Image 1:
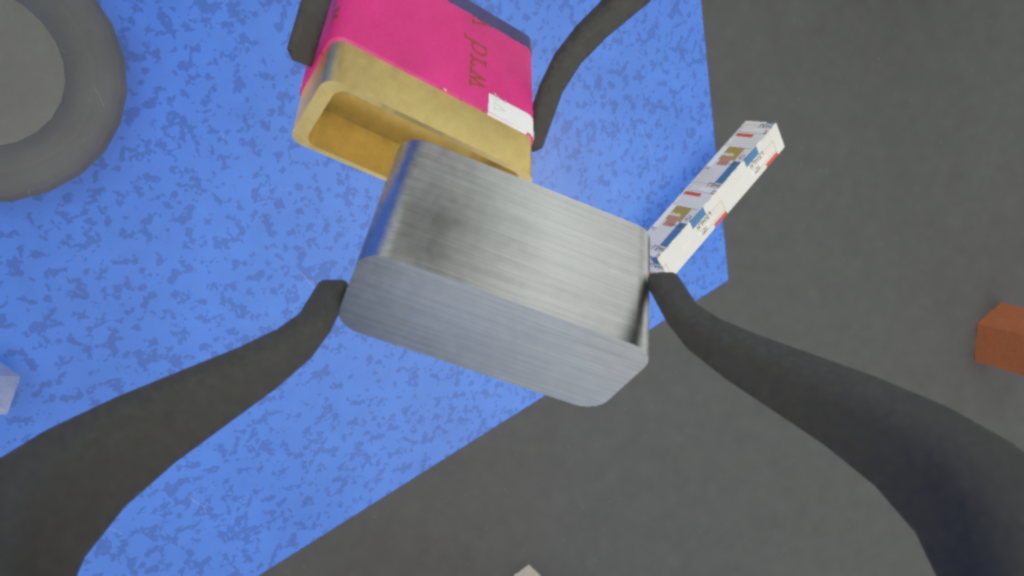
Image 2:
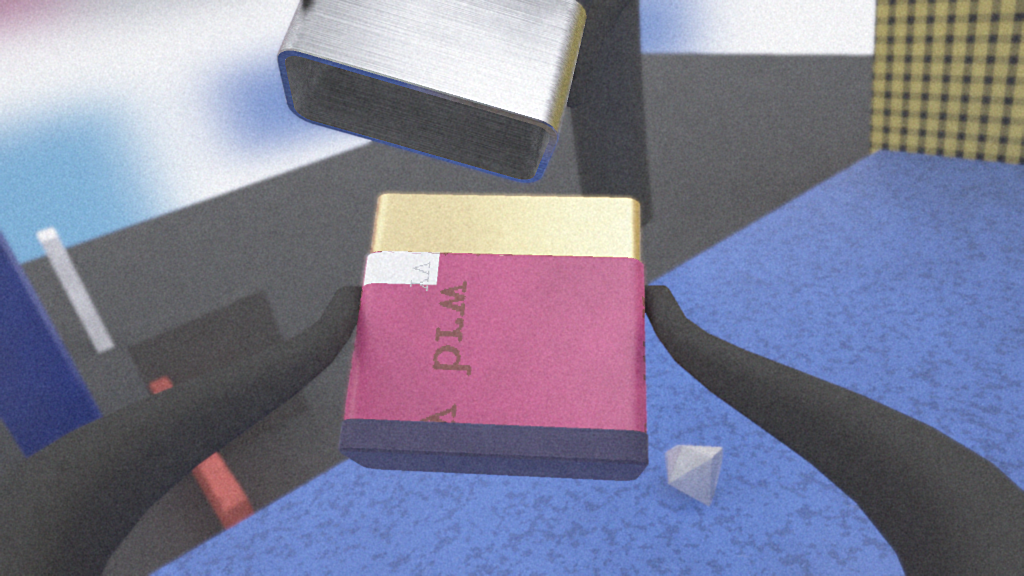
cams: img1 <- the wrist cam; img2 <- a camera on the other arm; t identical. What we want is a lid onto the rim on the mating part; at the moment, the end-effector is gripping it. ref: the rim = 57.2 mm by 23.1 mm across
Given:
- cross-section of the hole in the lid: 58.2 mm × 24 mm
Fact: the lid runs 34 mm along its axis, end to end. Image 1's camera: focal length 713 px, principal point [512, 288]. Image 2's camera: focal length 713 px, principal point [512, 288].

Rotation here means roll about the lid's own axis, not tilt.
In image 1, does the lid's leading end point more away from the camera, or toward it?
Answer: away
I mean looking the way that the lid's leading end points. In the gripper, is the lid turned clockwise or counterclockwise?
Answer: clockwise
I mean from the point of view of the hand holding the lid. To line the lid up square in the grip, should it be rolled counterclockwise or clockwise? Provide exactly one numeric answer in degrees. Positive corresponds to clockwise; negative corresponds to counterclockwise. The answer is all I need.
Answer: -22
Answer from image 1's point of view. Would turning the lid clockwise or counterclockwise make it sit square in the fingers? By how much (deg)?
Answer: counterclockwise, 22°
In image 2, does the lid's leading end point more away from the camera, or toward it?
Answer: toward
